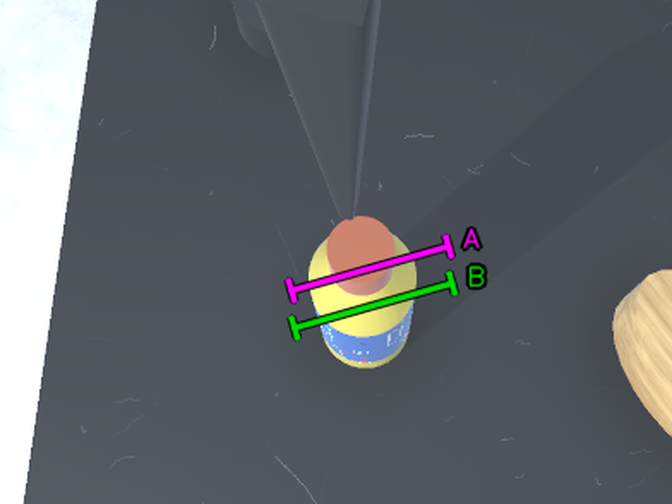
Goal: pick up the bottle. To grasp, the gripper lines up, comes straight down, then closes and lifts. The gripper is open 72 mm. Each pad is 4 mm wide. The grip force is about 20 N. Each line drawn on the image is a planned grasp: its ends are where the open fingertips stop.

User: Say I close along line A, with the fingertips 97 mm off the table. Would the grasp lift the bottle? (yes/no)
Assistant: yes
